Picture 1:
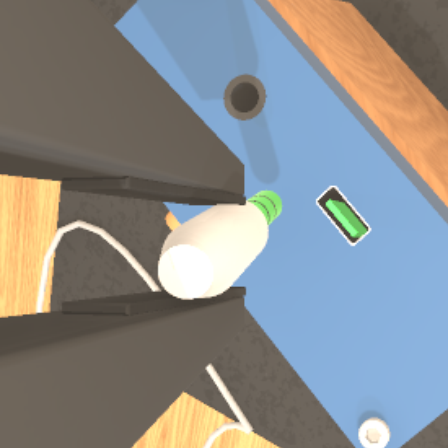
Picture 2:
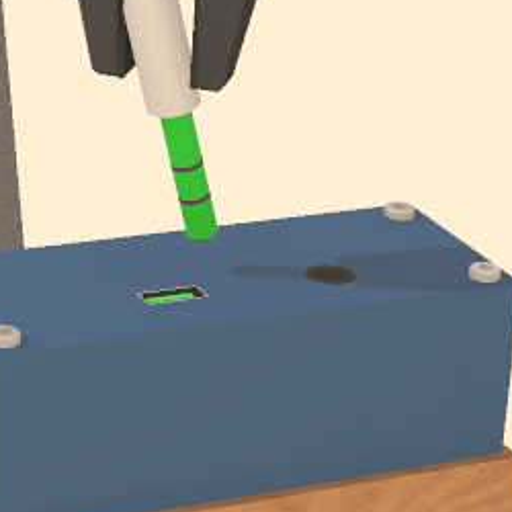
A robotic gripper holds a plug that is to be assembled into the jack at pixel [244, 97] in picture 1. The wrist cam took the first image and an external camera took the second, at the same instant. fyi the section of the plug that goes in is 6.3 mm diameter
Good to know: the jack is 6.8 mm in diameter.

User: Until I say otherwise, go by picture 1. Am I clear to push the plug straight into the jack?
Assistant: Not yet. Tilt the plug's tail end 7° up in the image and 16° away from the camera, pivoting on its leading end. Shift the plug 20.3 mm up in the image and 16.5 mm away from the camera. Then slide it straight in.
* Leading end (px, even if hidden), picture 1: (267, 204)
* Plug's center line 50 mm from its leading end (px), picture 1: (204, 256)
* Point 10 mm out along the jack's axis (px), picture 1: (224, 87)
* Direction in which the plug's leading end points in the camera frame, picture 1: [0.02, -0.20, 0.98]
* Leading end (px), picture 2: (203, 235)
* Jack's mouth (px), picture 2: (330, 274)
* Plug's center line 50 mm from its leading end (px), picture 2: (152, 12)
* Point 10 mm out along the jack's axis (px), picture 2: (334, 228)
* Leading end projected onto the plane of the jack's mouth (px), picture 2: (200, 271)
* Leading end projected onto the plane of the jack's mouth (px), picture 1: (281, 206)
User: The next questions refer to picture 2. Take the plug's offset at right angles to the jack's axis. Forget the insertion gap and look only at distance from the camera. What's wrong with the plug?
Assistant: Too close to the camera.
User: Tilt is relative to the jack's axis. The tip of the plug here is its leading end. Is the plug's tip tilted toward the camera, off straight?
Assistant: No.
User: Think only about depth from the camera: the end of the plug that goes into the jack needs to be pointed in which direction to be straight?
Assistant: Toward the camera
